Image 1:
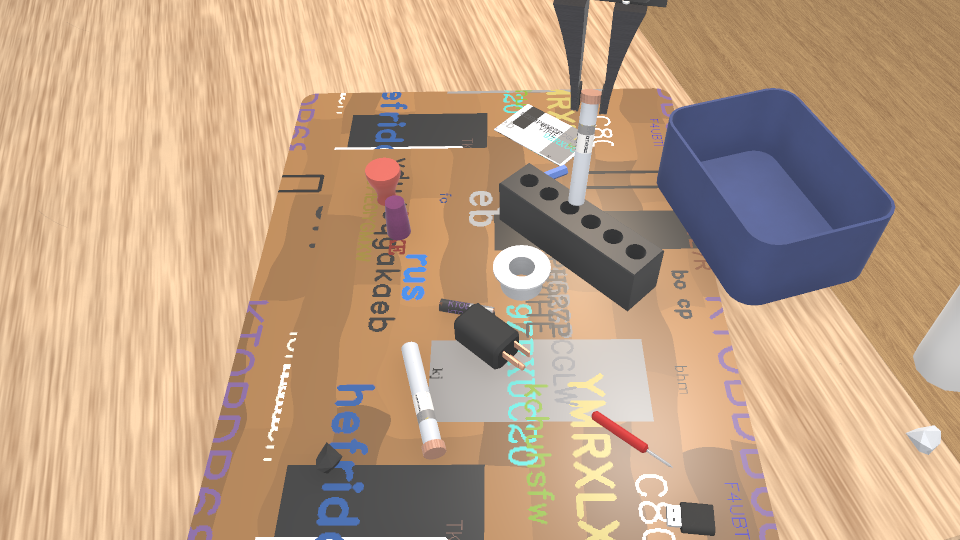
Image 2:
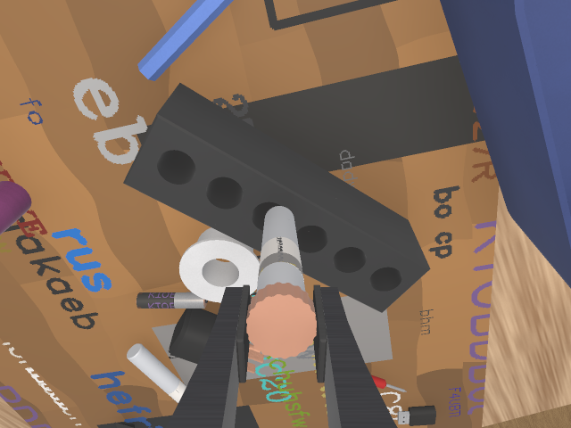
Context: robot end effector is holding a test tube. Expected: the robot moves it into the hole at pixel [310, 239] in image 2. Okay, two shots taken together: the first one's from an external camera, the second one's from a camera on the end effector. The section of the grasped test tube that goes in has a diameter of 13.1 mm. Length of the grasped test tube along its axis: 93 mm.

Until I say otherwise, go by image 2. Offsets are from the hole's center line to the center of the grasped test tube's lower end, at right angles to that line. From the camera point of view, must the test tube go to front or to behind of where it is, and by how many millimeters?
To behind, 15.2 mm
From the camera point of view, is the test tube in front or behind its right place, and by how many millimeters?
In front, 15.2 mm
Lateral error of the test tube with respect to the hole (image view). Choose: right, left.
Left
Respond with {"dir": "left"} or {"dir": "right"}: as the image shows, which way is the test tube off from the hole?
{"dir": "left"}
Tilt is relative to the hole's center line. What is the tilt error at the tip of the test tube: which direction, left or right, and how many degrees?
Left, 1.8°
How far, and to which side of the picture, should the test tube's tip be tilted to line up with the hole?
1.8° to the right
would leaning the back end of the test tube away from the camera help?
yes
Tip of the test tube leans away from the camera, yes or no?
Yes
